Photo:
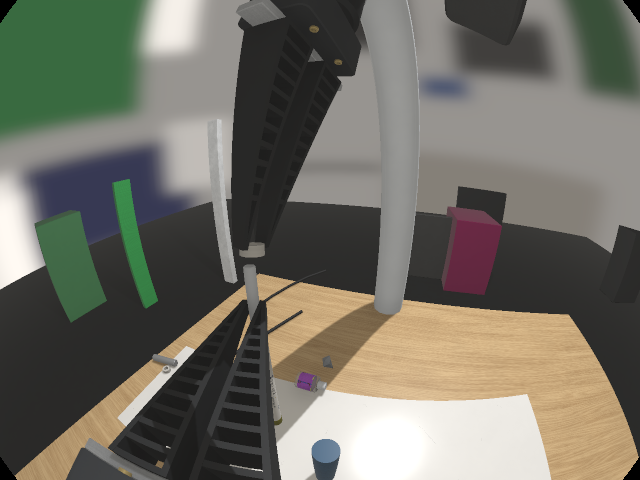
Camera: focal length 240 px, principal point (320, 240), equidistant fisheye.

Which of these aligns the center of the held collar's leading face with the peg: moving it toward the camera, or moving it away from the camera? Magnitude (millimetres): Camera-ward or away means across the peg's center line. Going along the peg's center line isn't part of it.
Away, 9.4 mm
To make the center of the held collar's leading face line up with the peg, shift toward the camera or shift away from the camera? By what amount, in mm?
Away, 9.4 mm
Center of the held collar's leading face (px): (252, 255)
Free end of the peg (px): (249, 265)
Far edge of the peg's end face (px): (249, 264)
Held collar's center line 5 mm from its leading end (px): (252, 246)
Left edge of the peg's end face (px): (243, 266)
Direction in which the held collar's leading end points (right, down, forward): [-0.03, 0.99, 0.13]
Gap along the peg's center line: 9.2 mm
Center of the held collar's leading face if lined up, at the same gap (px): (247, 251)
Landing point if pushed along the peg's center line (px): (253, 270)
